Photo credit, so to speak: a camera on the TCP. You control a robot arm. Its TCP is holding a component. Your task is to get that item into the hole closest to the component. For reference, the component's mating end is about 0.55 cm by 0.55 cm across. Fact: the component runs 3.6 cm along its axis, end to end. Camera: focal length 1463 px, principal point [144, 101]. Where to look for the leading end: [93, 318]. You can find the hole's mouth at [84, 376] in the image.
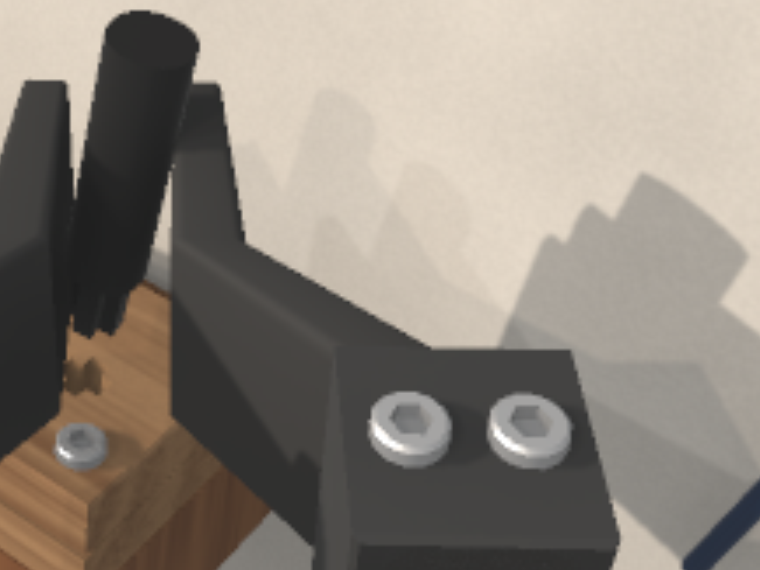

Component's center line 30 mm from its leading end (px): [141, 92]
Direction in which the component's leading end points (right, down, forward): [-0.16, 0.76, 0.63]
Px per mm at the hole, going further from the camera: 6.4
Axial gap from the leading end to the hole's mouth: 14.2 mm
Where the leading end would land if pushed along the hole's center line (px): [87, 418]
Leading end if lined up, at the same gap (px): [90, 277]
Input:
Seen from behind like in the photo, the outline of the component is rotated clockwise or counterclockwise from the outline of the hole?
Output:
counterclockwise
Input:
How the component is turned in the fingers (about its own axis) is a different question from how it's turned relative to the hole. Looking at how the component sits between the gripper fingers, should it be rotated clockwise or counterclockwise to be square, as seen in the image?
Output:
Counterclockwise
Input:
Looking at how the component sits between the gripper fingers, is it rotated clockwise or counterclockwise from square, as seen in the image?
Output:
Clockwise
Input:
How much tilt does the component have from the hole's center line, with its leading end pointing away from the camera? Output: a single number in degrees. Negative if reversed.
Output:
+6
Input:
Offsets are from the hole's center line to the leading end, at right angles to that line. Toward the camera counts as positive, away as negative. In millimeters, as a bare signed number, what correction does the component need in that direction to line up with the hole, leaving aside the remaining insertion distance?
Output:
-6.3
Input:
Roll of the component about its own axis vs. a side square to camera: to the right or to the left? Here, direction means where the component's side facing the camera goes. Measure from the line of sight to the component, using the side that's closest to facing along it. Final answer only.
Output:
Left
